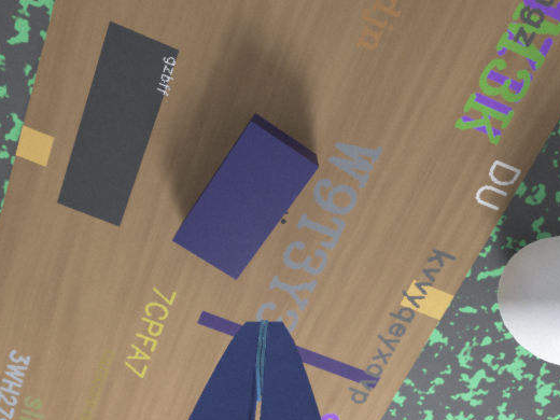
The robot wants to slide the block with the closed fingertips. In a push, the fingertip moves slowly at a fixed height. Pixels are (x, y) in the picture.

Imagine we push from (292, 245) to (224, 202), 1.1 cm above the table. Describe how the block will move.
It slides, and turns clockwise by about 45° (seen from above).
